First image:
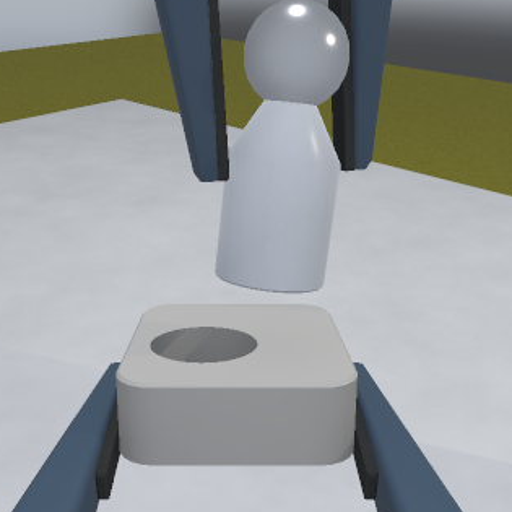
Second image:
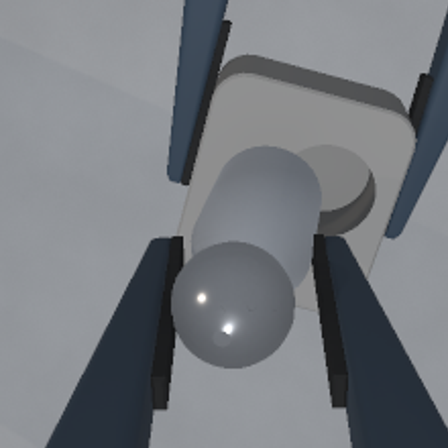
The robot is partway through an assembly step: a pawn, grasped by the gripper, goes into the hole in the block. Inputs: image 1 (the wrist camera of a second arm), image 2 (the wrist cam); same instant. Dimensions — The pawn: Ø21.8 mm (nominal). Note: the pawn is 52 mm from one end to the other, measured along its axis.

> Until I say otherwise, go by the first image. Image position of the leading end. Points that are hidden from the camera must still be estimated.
(268, 279)

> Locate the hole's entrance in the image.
(204, 343)

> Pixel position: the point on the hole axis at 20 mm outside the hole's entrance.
(202, 249)

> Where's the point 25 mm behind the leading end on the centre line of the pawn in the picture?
(284, 152)

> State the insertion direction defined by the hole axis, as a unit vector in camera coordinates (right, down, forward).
[0.00, 0.96, 0.26]

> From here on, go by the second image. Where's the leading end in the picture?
(268, 195)

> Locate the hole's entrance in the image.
(325, 191)

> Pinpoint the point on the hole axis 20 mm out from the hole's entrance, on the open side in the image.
(329, 232)

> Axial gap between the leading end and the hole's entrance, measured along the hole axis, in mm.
14.2 mm

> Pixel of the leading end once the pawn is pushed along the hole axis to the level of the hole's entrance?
(269, 168)

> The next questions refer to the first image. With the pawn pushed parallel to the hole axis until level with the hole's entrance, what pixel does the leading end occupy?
(268, 346)

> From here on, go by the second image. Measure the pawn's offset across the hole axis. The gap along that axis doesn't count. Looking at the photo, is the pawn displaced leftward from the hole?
Yes

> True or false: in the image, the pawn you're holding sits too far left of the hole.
True

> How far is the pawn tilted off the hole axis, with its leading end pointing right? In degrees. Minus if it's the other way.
6

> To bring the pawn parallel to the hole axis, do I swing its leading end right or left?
left

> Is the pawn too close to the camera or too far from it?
Too close

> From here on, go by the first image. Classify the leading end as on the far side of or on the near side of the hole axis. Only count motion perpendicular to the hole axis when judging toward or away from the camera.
near side

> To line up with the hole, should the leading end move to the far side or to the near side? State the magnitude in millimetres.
far side, 2.0 mm
